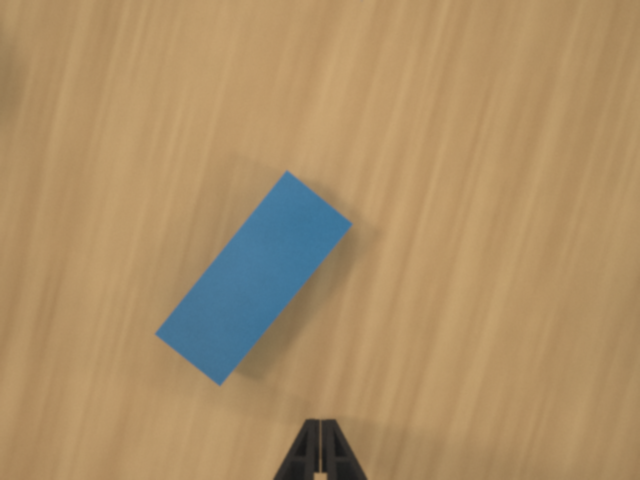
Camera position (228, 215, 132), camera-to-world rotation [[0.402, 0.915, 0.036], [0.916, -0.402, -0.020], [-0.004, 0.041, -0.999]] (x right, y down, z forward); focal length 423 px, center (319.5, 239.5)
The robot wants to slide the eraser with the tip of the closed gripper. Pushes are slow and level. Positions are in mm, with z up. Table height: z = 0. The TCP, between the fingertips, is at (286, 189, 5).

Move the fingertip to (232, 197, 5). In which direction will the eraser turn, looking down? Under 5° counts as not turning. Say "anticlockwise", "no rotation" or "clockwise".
anticlockwise
